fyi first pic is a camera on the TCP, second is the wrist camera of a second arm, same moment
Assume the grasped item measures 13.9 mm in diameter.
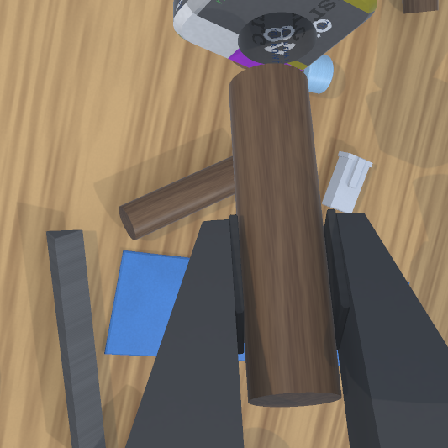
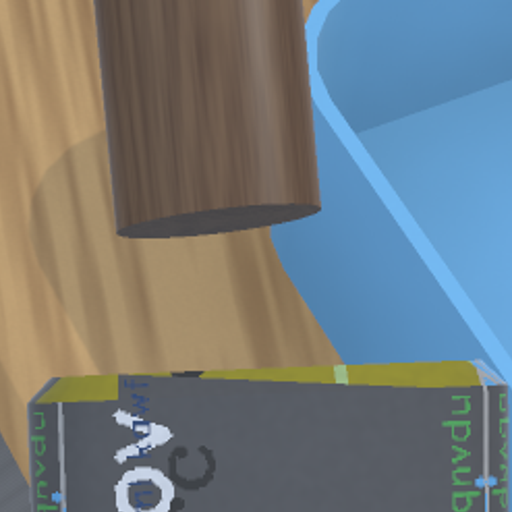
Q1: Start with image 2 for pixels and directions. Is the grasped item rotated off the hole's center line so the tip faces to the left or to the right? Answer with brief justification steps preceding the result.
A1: Tip at (218, 221)
10 mm back along its center line: (204, 72)
If it were straight, that would be at (214, 71)
The difference has a component of 10.1 px to the left
At about 14.95 px/mm, that's 10.1 / 14.95 = 0.7 mm
Its back end leans asin(0.7 / 10) = 4° that way, so its tip points to the right
Answer: right
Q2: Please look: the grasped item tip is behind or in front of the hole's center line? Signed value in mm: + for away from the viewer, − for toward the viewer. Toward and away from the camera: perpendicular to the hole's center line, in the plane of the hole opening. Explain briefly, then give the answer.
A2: Image 2: tip at (218, 221), hole at (198, 374)
Image 1: tip at (268, 86), hole at (277, 39)
Let g be the gap along the axis, d the offset away from image 2's camera, and s the offset to the right in image 2
s ≈ 1.6 mm
In image 2 it looks 10.2 mm out along the axis: 1.0 g - 0.01 d = 10.2
In image 1 it looks -2.1 mm across the axis (right is positive): -0.7 d - 0.71 s = -2.1
Solving: g = 10.2 mm, d = 1.4 mm
Answer: 1.4
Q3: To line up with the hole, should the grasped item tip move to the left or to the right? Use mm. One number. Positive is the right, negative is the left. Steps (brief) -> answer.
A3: Tip at (218, 221), hole at (198, 374)
Gap along the axis ≈ 10.2 mm
Pushed straight in, it lands at (222, 373)
Its miss has a component of 23.7 px to the right
Scale that way ≈ 14.77 px/mm
Offset = 23.7 / 14.77 = 1.6 mm
Answer: -1.6
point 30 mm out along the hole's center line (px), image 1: (285, 184)
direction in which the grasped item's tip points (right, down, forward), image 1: [-0.03, -0.93, 0.36]
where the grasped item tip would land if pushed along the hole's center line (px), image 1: (265, 40)
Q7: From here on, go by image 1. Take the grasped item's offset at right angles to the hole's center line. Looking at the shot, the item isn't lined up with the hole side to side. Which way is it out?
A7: Left
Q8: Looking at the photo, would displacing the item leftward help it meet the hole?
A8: No
